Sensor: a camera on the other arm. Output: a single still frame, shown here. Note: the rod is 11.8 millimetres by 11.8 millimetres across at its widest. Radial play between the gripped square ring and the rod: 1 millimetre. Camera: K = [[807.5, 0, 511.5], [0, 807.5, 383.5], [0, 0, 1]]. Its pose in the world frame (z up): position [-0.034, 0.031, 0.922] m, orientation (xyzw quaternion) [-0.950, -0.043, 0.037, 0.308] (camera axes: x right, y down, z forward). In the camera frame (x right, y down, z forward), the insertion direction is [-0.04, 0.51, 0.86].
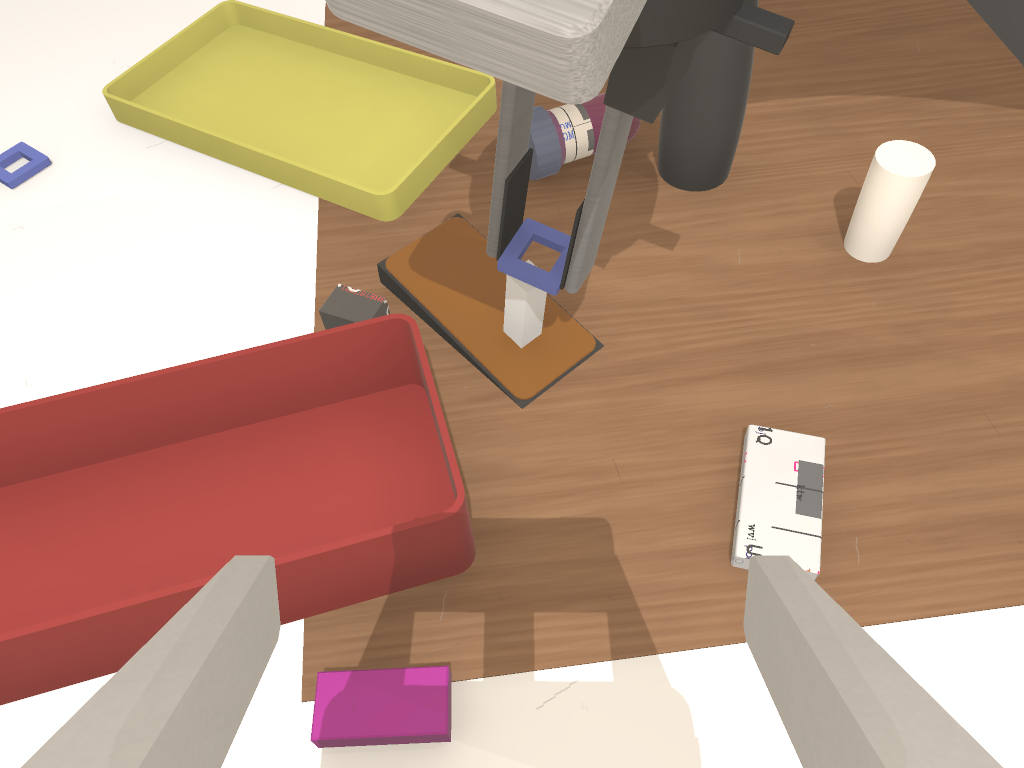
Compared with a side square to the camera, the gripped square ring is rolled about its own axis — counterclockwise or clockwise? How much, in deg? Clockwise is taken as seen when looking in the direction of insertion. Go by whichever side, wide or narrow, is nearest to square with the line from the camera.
Clockwise, 21°

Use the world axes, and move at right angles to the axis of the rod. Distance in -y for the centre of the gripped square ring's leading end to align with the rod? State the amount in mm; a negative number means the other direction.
5

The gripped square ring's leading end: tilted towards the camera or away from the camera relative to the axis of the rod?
Away

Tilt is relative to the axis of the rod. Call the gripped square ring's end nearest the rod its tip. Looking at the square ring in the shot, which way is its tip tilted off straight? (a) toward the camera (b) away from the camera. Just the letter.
b

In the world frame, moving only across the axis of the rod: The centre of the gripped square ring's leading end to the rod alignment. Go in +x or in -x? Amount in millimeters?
-x, 4 mm

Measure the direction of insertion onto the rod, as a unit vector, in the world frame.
[-0.10, 0.09, -0.99]

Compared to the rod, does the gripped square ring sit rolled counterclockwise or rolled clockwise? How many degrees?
Counterclockwise, 21°

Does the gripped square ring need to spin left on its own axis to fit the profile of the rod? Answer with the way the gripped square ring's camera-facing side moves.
Yes

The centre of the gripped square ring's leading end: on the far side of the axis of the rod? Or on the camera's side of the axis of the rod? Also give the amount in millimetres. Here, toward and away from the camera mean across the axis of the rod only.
Far side, 5 mm

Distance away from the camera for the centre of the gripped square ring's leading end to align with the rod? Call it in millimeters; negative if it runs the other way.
-5
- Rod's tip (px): (527, 276)
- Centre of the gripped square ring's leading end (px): (540, 259)
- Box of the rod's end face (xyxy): [506, 259, 548, 293]
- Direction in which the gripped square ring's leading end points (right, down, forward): [-0.04, 0.47, 0.88]
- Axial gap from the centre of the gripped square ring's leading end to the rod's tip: 5 mm
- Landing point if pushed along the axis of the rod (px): (539, 267)
